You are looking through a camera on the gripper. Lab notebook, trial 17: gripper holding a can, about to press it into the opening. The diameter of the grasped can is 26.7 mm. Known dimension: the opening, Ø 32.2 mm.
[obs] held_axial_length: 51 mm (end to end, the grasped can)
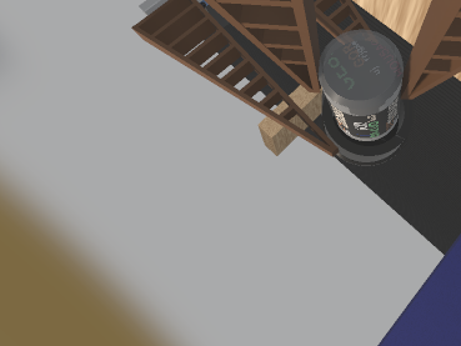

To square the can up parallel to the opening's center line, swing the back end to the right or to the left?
right
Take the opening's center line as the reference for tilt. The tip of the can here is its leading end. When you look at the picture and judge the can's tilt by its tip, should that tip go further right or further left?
The tip should go further left.
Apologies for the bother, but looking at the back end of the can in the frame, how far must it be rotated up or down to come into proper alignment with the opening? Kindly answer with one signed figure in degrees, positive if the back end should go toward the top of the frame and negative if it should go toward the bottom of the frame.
-2.0°
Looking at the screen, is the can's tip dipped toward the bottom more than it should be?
Yes
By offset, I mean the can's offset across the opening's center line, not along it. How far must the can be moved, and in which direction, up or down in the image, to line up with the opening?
3 mm up
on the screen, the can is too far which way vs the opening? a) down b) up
a
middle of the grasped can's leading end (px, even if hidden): [366, 111]
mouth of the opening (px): [368, 110]
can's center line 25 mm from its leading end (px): [363, 92]
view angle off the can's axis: 16.1 deg
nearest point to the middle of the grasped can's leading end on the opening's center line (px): [369, 104]
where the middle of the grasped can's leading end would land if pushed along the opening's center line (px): [365, 116]
